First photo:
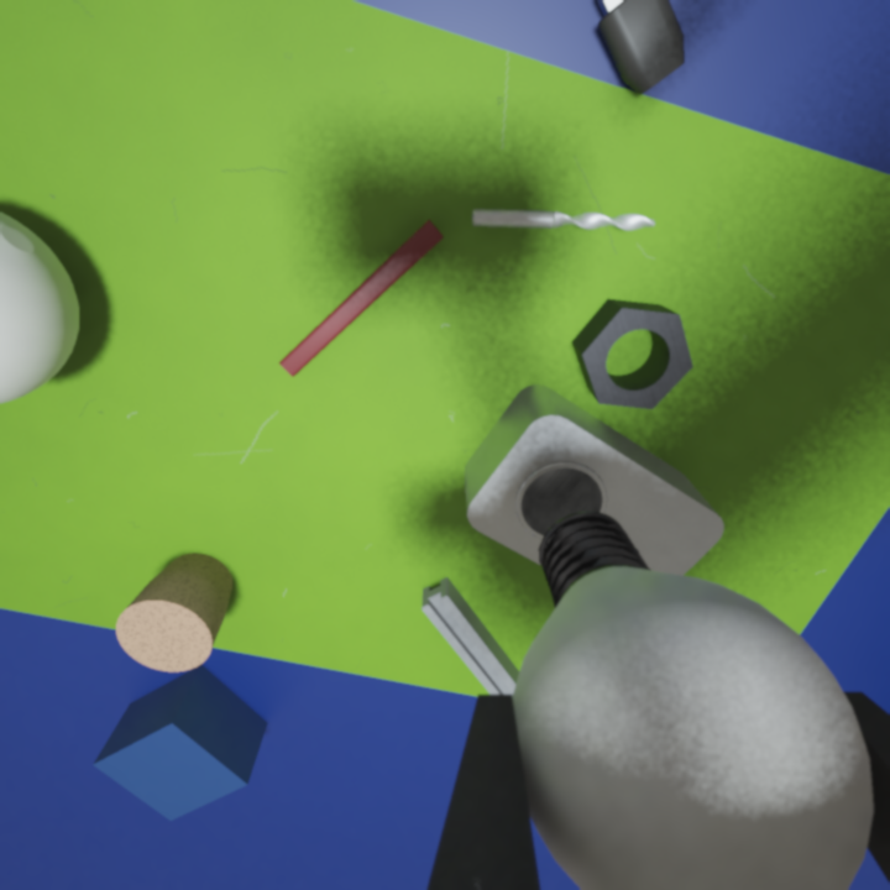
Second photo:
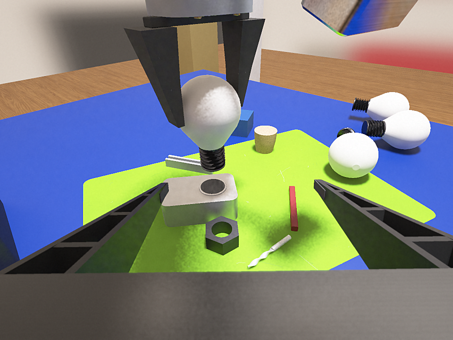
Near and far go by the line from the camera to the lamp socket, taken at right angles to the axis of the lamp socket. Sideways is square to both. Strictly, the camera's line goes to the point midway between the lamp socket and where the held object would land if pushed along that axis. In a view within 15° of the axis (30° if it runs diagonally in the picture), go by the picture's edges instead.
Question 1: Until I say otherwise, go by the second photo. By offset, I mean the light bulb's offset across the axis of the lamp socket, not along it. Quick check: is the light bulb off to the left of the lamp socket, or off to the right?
It's off to the right.
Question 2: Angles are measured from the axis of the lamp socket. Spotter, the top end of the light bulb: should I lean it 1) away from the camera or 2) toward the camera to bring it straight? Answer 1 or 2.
1
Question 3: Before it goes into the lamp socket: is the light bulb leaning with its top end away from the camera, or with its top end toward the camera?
toward
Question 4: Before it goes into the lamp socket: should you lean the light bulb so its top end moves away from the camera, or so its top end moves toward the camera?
away
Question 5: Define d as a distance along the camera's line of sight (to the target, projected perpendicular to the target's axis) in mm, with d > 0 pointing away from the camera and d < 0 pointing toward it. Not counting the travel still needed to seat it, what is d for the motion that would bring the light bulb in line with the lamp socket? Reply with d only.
2.6
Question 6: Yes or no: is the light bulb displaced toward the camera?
Yes
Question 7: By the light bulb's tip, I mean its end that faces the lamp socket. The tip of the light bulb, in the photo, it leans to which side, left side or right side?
right
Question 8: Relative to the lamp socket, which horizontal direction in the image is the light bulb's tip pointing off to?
Right
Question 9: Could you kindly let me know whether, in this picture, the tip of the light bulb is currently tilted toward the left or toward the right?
The tip is tilted toward the right.
